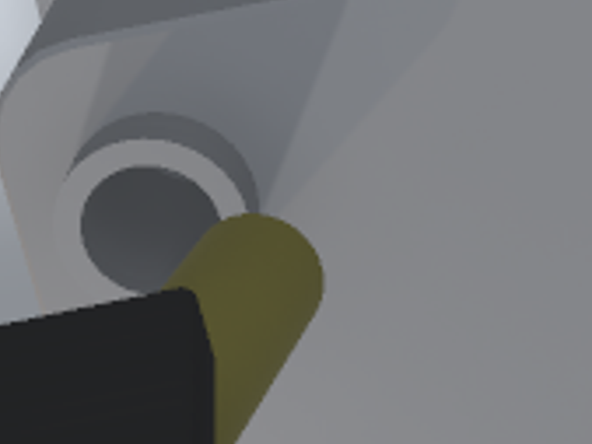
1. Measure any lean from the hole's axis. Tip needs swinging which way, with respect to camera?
Toward the camera.
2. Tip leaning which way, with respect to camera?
Away from the camera.
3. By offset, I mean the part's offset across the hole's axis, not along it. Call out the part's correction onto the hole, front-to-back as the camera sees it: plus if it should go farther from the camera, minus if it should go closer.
+5.9 mm
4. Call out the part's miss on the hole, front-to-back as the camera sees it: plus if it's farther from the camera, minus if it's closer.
-5.9 mm
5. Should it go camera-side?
No.
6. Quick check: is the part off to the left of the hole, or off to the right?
It's off to the right.
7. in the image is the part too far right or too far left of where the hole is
too far right
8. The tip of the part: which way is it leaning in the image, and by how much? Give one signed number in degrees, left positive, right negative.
-9°
